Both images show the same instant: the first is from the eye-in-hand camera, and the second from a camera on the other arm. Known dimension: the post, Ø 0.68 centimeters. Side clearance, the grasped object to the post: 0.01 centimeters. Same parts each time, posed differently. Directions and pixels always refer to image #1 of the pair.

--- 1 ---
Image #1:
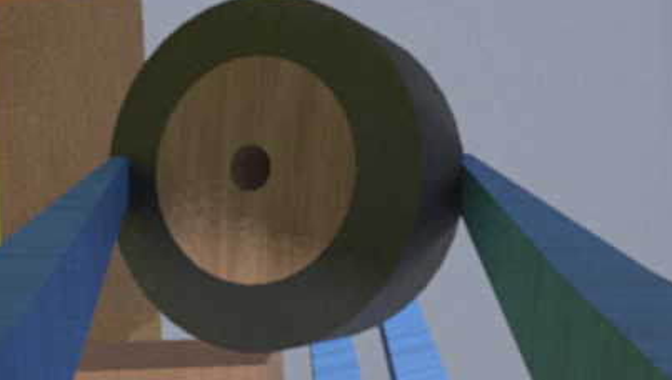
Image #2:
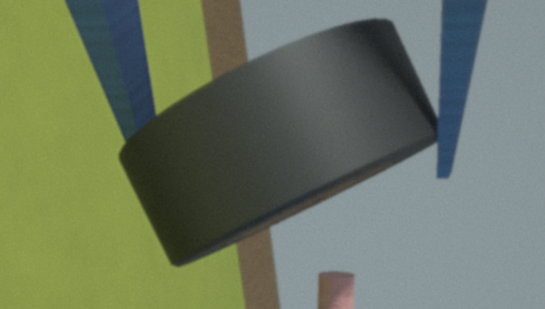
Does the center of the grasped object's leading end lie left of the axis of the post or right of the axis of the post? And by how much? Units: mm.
left, 4.6 mm

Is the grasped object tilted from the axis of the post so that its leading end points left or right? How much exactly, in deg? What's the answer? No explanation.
right, 28 degrees

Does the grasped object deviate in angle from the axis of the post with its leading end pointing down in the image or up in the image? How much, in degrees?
0 degrees

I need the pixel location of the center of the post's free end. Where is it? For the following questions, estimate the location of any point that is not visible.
(333, 162)

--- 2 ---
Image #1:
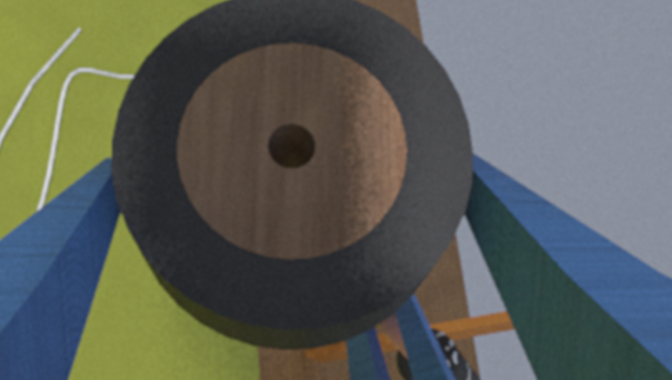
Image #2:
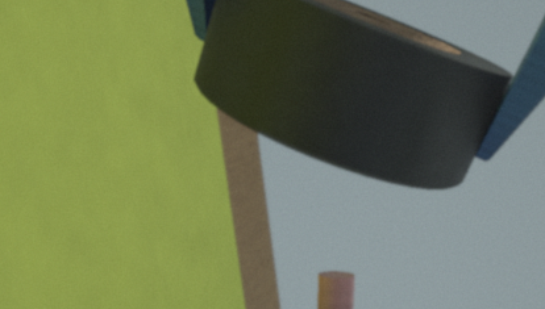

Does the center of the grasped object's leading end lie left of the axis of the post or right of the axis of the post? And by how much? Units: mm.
left, 3.1 mm

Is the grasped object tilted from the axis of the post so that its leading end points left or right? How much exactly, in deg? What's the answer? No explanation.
left, 21 degrees

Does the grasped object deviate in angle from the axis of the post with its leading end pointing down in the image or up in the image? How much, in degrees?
up, 9 degrees

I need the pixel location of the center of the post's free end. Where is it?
(355, 275)
